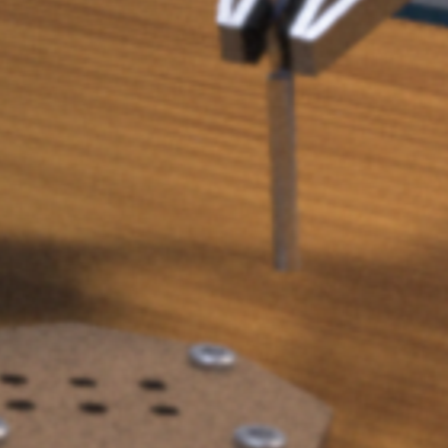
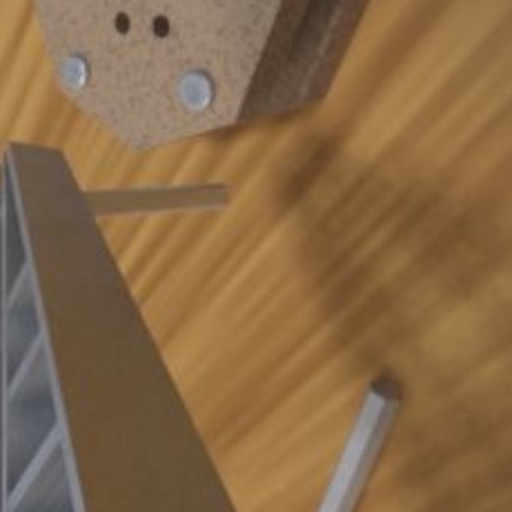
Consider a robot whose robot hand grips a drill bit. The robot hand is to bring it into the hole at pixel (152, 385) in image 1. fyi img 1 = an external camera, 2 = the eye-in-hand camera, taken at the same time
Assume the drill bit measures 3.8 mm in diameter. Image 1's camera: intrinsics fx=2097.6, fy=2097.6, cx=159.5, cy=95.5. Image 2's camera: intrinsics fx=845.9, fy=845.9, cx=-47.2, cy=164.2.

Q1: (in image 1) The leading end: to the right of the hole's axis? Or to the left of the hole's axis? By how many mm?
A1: Right, 16.2 mm

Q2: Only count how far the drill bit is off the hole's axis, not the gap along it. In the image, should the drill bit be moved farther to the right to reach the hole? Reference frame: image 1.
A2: No

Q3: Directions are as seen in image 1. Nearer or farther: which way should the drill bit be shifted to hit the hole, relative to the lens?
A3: Nearer

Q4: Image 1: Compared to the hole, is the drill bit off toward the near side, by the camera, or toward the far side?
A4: Toward the far side, 26.4 mm.

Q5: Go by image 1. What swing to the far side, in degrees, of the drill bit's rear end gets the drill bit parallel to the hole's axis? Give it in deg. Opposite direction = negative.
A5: 5

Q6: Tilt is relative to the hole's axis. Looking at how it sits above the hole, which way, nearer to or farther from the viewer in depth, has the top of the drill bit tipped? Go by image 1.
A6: Toward the viewer

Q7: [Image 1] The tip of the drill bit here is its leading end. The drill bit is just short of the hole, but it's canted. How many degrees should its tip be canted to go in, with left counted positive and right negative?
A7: +9°

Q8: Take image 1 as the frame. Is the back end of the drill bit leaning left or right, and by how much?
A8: Left, 9°
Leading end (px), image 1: [287, 270]
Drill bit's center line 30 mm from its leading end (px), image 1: [279, 64]
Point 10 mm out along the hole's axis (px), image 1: [160, 311]
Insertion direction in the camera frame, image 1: [-0.11, 0.97, 0.20]
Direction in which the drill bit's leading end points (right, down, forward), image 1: [0.05, 0.96, 0.27]
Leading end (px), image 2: [221, 195]
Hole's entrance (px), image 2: [160, 26]
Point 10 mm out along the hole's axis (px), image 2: [115, 33]
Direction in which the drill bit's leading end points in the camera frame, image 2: [0.87, -0.03, 0.50]
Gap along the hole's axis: 10.0 mm
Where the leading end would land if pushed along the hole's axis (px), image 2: [266, 181]
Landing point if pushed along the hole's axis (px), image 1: [278, 337]
